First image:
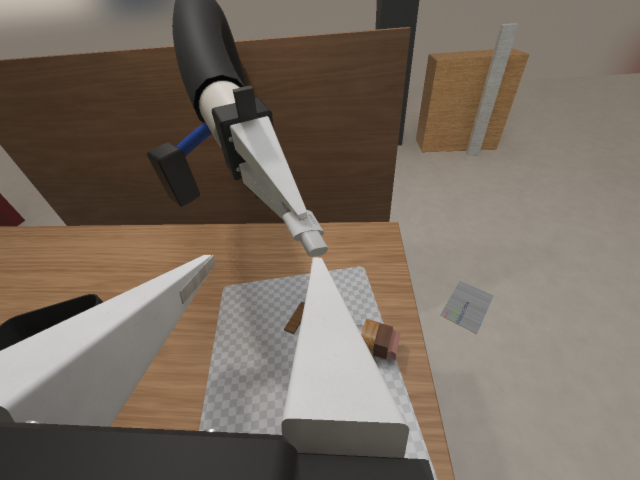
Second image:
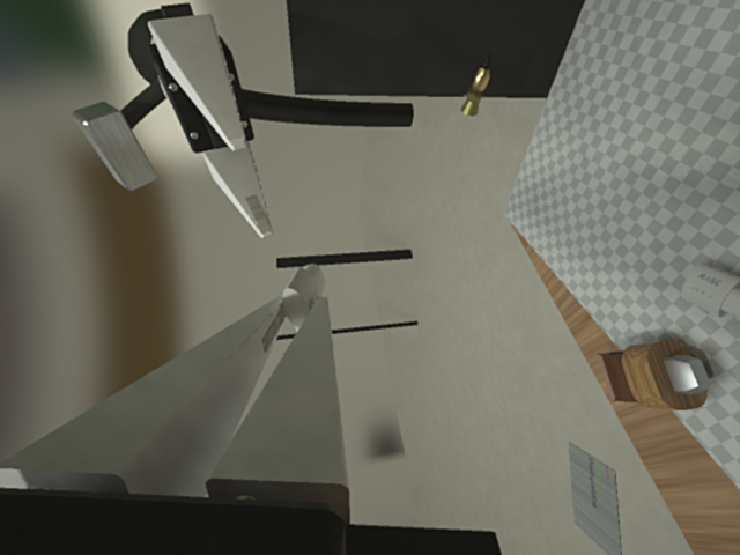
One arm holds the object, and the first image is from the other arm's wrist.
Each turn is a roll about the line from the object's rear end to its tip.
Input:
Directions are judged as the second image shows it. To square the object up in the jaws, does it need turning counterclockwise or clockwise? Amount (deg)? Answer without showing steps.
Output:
Clockwise, 18°
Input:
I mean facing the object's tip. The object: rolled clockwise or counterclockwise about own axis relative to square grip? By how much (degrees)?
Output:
Clockwise, 18°
